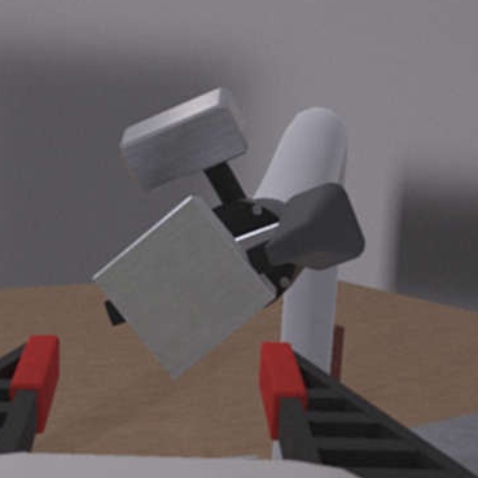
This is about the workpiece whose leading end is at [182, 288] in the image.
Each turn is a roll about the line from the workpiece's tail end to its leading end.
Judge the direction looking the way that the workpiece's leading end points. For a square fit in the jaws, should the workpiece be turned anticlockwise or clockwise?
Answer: Anticlockwise
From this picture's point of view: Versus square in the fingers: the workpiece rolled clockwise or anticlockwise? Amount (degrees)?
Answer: 18.7° anticlockwise
